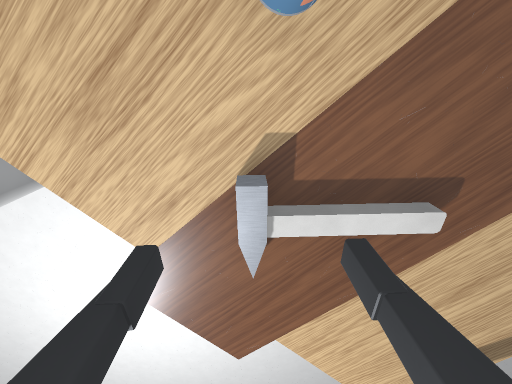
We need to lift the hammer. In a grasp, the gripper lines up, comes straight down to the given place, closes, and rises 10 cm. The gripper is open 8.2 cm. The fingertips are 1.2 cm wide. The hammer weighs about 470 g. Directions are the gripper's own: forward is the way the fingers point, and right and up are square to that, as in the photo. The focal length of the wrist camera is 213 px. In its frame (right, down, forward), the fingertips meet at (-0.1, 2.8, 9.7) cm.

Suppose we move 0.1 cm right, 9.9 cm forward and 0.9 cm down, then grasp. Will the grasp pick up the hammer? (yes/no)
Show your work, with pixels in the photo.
Open fingertips: (206, 186) and (298, 184)
Their height above the table: 1.0 cm
Way in: clear.
The fingers overlap it by 1.6 cm from their tips.
Width at the pads: 2.5 cm
Once gripped, the pads press on it head-on.
Weight: about 470 g
Center of mass: (262, 220), 3.6 cm horizontally from the middle of where it's gripped
The pads can hold that.
Answer: yes
